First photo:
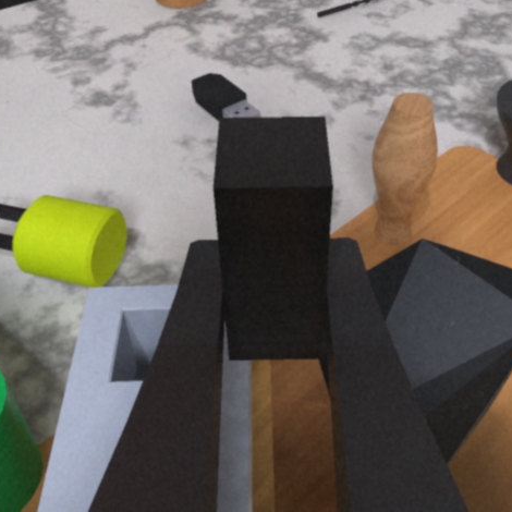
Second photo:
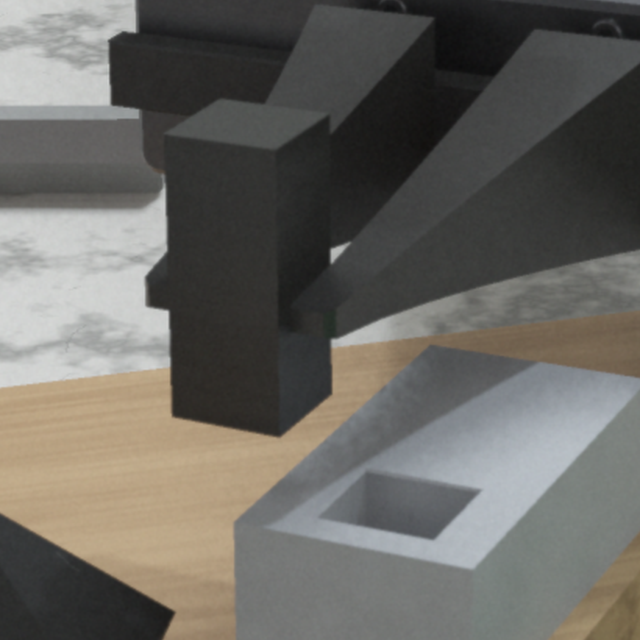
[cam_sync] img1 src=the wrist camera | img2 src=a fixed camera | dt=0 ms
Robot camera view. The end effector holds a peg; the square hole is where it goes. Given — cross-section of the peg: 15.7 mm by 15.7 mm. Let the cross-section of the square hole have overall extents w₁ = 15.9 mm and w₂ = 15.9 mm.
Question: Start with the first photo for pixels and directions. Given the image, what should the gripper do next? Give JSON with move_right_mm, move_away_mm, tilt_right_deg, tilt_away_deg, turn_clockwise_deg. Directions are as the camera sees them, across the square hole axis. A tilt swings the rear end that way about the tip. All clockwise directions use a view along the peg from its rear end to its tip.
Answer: {"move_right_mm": -21.3, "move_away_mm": 5.5, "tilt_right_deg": 0, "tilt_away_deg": 0, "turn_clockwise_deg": -1}
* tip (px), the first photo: (274, 322)
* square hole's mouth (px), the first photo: (159, 341)
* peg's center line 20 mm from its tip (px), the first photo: (273, 244)
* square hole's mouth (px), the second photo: (398, 503)
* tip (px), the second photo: (252, 405)
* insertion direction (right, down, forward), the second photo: [0.05, 0.94, 0.34]
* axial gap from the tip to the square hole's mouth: 8.7 mm
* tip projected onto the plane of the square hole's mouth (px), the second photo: (253, 466)
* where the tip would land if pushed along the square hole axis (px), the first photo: (275, 350)
